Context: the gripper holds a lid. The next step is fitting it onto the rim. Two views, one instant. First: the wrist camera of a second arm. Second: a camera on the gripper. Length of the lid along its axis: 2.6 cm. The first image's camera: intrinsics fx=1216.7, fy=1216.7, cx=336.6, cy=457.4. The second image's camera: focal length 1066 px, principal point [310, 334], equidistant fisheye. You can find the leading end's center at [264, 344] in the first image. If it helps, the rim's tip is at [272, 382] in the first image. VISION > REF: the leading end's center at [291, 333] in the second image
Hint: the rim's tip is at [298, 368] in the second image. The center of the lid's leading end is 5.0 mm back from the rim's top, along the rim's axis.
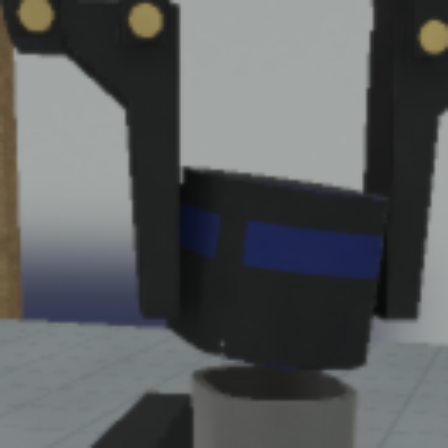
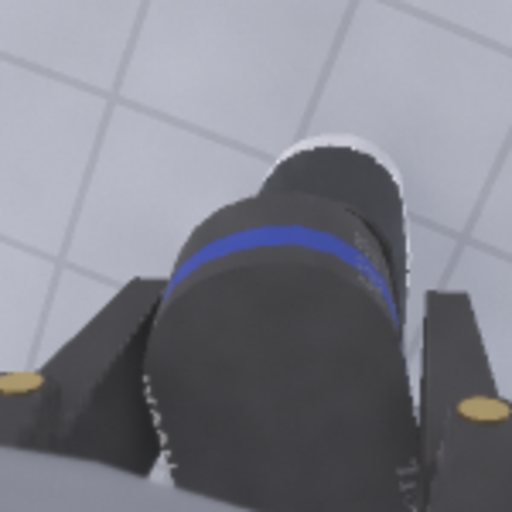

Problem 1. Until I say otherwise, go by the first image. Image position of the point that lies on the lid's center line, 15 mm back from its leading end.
[275, 252]
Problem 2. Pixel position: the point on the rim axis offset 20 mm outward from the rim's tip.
[274, 255]
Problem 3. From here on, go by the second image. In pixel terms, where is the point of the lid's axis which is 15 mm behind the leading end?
[288, 384]
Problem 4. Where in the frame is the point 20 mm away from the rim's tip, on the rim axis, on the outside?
[279, 434]
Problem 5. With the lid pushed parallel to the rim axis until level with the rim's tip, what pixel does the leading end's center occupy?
[295, 319]
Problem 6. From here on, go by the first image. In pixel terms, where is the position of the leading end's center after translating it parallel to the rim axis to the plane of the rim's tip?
[263, 374]
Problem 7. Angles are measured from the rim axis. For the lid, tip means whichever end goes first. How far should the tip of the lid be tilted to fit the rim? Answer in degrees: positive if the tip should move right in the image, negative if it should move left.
+5.9°
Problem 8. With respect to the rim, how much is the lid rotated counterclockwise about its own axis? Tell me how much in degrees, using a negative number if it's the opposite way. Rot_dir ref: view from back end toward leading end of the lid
+5.1
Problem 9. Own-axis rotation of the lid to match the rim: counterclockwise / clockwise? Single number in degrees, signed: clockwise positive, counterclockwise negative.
+5.1
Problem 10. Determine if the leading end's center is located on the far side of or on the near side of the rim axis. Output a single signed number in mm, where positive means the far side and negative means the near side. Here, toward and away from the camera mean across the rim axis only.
+7.2
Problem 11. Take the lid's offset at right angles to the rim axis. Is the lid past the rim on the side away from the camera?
Yes
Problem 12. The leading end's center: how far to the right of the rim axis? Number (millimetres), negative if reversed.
-1.4
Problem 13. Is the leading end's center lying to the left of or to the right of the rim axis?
left
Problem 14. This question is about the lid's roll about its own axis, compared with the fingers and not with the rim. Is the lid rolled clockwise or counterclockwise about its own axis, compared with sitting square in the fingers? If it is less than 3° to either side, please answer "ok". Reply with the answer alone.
counterclockwise
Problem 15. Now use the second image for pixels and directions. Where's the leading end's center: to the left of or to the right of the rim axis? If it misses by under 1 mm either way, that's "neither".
left
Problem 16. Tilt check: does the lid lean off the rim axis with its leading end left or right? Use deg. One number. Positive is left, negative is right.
+5.9
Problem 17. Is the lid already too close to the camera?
Yes
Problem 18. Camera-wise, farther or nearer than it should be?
Nearer
